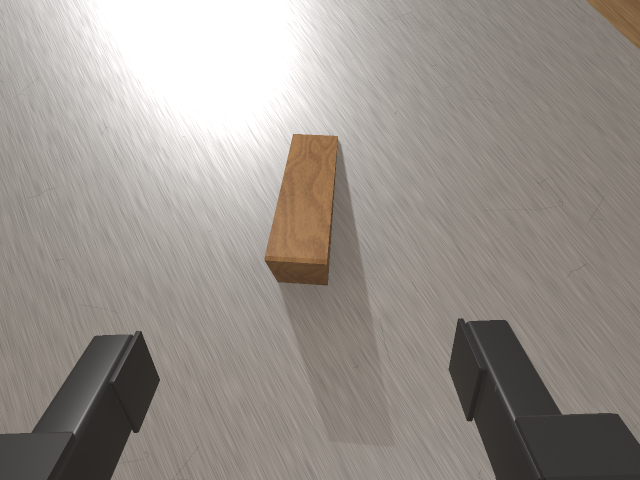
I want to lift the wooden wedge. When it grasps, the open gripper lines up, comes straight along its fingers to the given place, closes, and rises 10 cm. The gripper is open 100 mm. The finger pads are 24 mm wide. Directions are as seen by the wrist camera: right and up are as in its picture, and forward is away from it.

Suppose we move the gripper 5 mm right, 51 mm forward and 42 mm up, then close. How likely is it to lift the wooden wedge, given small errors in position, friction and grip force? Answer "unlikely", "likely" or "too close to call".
likely
